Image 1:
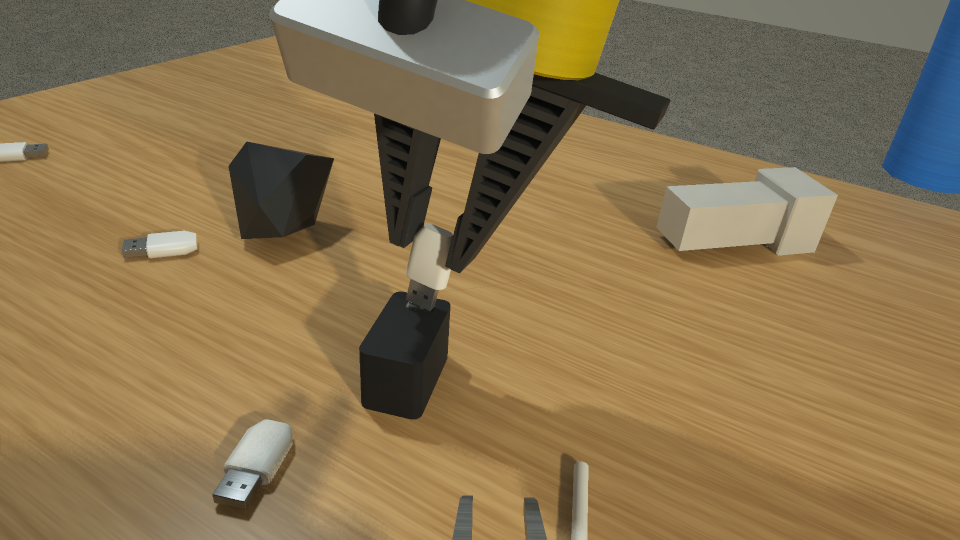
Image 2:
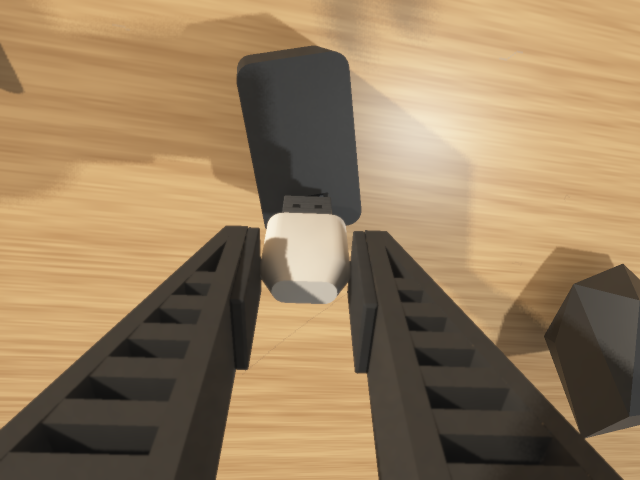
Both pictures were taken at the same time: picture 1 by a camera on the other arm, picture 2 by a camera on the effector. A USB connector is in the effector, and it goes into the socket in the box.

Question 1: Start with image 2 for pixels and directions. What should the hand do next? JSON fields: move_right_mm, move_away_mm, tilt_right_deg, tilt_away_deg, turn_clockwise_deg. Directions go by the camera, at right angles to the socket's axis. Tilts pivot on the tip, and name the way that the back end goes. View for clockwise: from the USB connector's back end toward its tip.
{"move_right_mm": -0.3, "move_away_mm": 1.3, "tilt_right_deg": 10, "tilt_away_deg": -3, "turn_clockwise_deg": -9}
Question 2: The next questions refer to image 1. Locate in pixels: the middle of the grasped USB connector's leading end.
(419, 303)
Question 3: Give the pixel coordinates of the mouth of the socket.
(420, 306)
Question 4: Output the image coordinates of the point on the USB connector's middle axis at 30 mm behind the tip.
(435, 243)
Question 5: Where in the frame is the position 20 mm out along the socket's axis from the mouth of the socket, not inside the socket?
(421, 267)
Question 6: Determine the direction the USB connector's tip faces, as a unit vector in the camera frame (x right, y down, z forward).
[-0.25, 0.83, 0.49]
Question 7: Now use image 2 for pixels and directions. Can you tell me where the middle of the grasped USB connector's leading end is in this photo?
(307, 203)
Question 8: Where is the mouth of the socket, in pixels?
(306, 204)
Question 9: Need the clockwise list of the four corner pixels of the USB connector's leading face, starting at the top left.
(284, 195), (331, 196), (330, 212), (284, 210)
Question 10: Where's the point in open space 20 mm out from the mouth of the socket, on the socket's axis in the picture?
(318, 237)
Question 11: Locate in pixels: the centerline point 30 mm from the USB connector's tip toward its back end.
(305, 272)
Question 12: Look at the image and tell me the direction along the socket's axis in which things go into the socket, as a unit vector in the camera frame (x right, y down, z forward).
[-0.15, -0.43, 0.89]
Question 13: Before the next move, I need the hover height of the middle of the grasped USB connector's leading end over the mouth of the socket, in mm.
2.6 mm
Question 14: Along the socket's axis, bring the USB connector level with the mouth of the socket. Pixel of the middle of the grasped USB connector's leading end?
(306, 200)
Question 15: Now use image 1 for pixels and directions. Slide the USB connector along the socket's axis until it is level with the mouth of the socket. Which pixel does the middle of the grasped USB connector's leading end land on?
(419, 308)
